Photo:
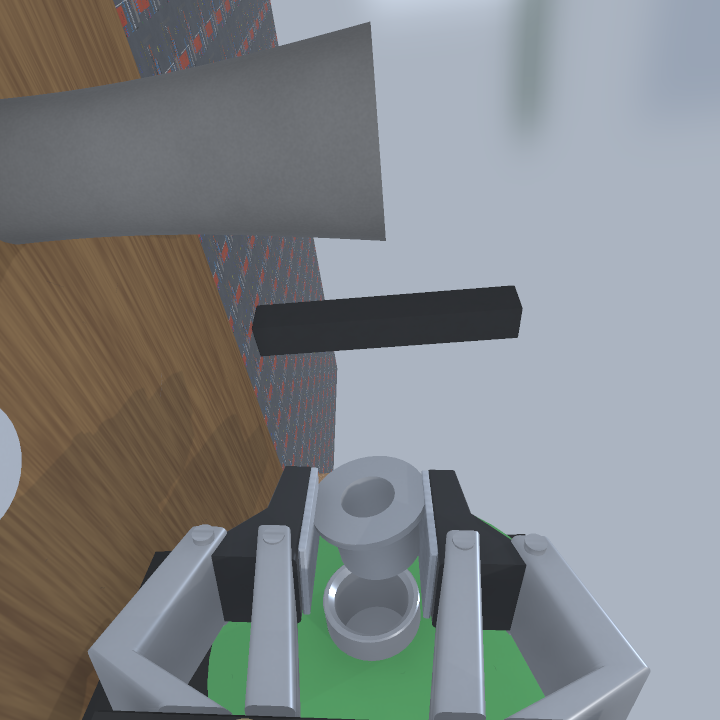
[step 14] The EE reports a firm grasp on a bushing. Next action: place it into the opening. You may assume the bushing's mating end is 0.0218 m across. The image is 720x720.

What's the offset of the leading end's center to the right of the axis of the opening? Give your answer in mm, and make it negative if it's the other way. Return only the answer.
4.4
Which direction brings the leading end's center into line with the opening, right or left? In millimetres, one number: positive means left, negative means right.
4.4
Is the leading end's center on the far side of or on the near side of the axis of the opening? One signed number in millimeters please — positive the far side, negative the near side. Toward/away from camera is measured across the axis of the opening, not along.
-5.4
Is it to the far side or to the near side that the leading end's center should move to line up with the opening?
far side
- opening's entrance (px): [370, 594]
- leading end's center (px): [380, 543]
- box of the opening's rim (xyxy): [333, 563, 408, 630]
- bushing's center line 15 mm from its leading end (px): [369, 503]
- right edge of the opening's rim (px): [407, 590]
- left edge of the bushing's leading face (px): [340, 552]
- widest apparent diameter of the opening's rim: 75 px
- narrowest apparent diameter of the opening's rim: 66 px
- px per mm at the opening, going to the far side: 3.0
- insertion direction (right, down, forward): [0.09, 0.86, 0.50]
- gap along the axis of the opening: 27.8 mm
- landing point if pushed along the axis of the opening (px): [387, 609]
